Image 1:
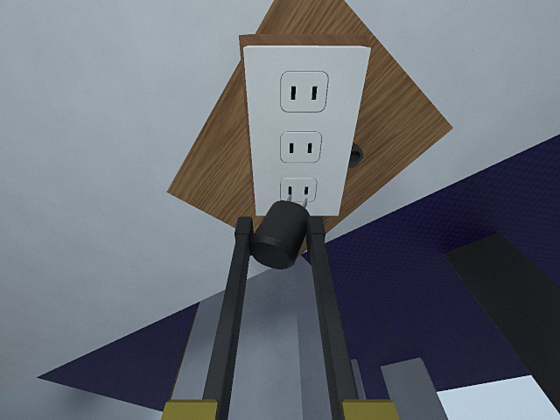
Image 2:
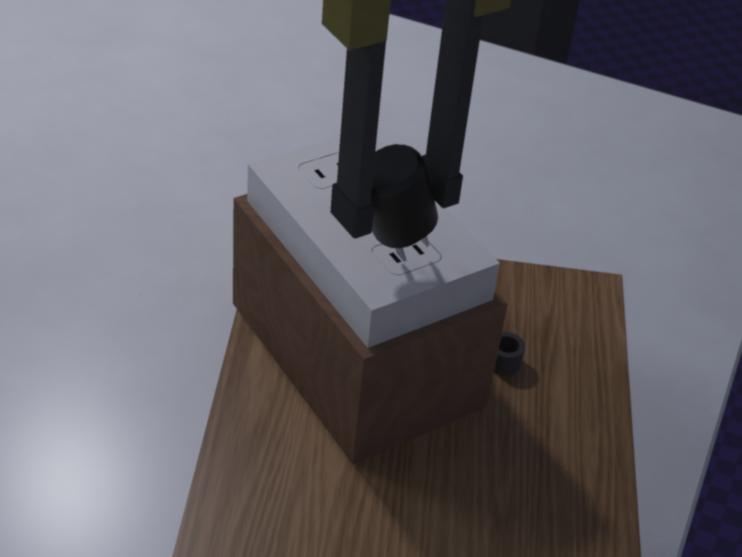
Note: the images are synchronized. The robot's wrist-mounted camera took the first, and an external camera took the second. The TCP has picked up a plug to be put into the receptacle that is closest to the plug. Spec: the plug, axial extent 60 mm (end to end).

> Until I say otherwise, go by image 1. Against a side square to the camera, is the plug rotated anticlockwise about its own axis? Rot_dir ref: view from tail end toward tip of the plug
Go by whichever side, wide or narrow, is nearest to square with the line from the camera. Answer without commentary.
Yes

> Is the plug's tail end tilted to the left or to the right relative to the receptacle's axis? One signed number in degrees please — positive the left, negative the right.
20

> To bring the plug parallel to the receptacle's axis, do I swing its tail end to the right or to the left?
Right

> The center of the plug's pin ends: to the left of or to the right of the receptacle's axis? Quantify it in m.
Left, 0.0005 m

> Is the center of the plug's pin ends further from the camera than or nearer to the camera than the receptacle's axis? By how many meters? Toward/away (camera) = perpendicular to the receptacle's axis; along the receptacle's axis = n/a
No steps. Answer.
Further, 0.0044 m

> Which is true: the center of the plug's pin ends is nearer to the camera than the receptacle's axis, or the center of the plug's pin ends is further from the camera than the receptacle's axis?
Further
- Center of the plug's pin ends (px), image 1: (298, 199)
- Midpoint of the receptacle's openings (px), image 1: (298, 190)
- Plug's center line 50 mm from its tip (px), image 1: (275, 244)
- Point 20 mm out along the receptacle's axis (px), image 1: (299, 205)
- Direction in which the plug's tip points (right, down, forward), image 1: [0.34, -0.60, 0.73]
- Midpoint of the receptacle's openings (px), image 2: (406, 253)
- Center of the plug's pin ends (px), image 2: (413, 250)
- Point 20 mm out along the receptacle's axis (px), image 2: (411, 220)
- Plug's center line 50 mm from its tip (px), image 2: (392, 181)
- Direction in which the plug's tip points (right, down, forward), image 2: [0.20, 0.57, 0.80]
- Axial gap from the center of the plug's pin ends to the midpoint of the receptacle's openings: 0.0057 m
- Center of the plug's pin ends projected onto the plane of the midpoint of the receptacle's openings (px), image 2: (412, 259)
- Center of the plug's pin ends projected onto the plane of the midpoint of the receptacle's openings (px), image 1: (298, 195)
